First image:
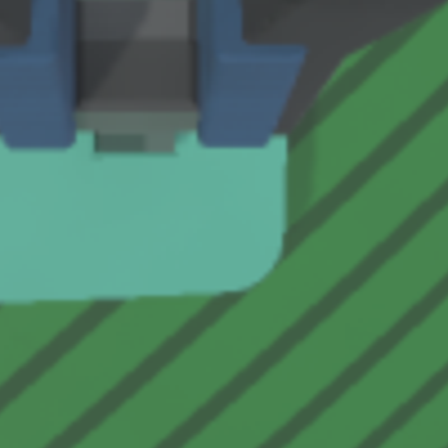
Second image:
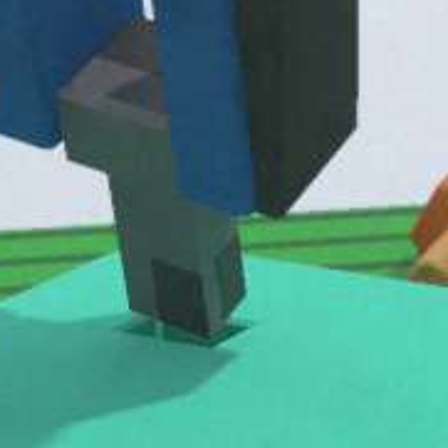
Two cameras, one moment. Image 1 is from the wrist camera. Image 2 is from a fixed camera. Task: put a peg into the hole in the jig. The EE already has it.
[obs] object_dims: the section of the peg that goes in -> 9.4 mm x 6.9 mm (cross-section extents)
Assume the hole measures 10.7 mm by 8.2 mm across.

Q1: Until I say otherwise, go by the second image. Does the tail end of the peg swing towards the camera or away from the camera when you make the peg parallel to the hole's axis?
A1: away
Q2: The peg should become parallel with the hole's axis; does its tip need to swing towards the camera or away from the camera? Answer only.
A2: towards
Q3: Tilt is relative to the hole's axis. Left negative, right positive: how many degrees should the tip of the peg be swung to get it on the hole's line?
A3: -5°
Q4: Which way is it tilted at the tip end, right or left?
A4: right
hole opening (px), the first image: (135, 122)
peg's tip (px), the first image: (136, 126)
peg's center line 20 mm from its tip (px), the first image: (136, 79)
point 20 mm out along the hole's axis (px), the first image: (165, 150)
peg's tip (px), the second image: (188, 302)
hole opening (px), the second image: (185, 326)
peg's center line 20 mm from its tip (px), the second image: (166, 150)
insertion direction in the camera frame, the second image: [0.00, 0.96, 0.29]
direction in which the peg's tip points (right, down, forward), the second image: [0.05, 0.72, 0.69]
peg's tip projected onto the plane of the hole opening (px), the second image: (188, 325)
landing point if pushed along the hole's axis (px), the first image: (133, 123)
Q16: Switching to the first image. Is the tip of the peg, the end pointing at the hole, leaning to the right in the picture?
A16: Yes
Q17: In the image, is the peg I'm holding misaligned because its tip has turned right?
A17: Yes
